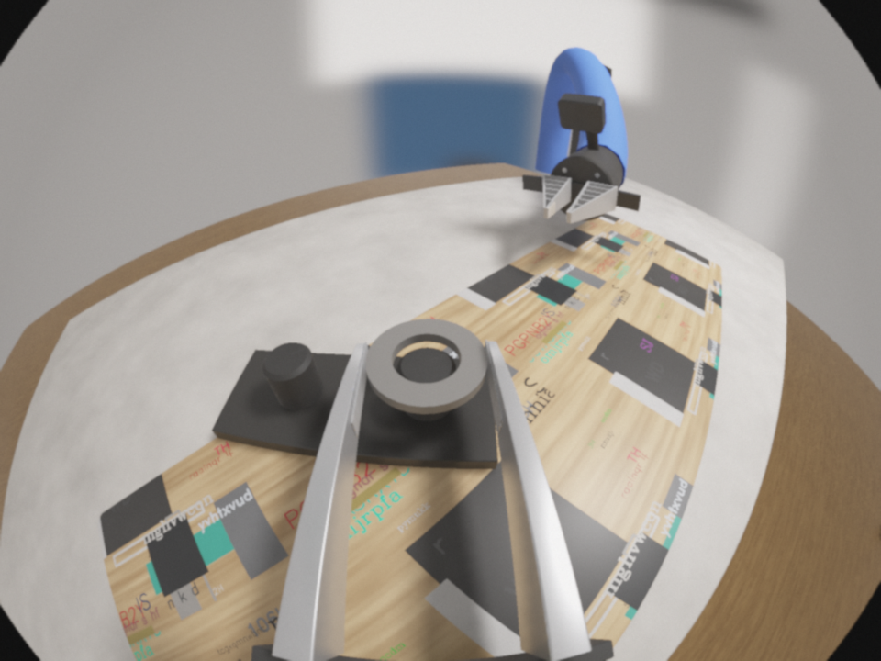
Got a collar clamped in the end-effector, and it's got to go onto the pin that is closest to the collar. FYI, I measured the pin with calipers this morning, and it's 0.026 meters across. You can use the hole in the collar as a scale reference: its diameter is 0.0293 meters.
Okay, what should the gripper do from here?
It's lined up and straight, so guide it straight on.

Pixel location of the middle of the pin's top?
(426, 364)

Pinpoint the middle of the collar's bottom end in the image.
(426, 365)

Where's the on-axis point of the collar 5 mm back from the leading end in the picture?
(426, 356)

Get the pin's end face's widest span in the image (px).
51 px

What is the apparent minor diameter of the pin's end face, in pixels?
37 px

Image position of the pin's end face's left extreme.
(400, 365)

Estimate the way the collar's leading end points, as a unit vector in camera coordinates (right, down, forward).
[0.01, 0.75, 0.66]

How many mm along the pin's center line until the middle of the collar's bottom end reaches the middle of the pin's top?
0.3 mm

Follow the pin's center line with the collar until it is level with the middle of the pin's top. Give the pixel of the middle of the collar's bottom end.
(426, 365)

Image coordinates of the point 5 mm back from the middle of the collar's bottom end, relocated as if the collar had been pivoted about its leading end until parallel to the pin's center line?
(426, 356)
